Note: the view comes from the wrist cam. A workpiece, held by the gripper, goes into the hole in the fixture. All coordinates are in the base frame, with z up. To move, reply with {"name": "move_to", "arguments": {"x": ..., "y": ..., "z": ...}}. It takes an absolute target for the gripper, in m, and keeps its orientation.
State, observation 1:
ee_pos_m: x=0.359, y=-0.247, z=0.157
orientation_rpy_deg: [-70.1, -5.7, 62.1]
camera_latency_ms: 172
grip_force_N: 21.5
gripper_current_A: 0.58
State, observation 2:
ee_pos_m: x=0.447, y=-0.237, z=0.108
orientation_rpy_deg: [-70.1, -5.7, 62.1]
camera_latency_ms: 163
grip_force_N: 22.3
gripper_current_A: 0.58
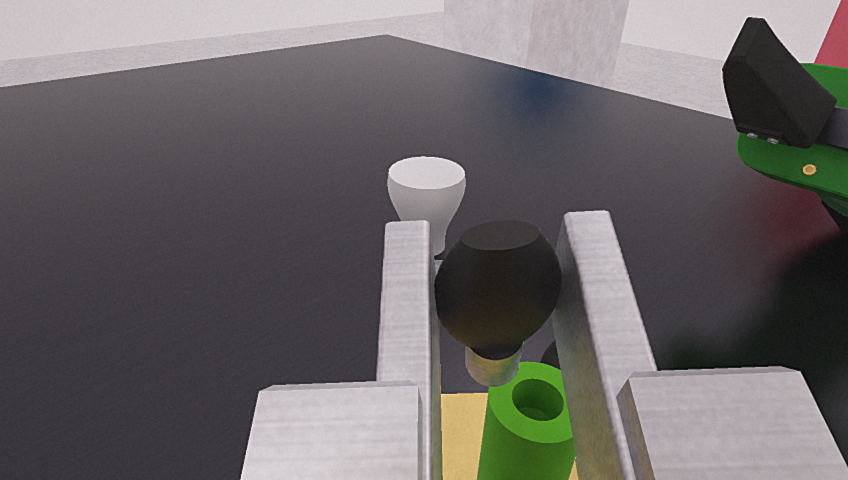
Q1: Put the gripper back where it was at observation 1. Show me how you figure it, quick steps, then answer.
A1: Now at x=0.447, y=-0.237, z=0.108
Move by x=-0.088, y=-0.010, z=0.049
x: 0.447 - 0.088 = 0.359
y: -0.237 - 0.010 = -0.247
z: 0.108 + 0.049 = 0.157
=> {"name": "move_to", "arguments": {"x": 0.359, "y": -0.247, "z": 0.157}}

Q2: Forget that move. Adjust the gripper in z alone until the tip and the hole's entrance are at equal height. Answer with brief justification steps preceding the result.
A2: Now at x=0.447, y=-0.237, z=0.108
Move by x=0.000, y=0.000, z=-0.014
x: 0.447 + 0.000 = 0.447
y: -0.237 + 0.000 = -0.237
z: 0.108 - 0.014 = 0.094
=> {"name": "move_to", "arguments": {"x": 0.447, "y": -0.237, "z": 0.094}}
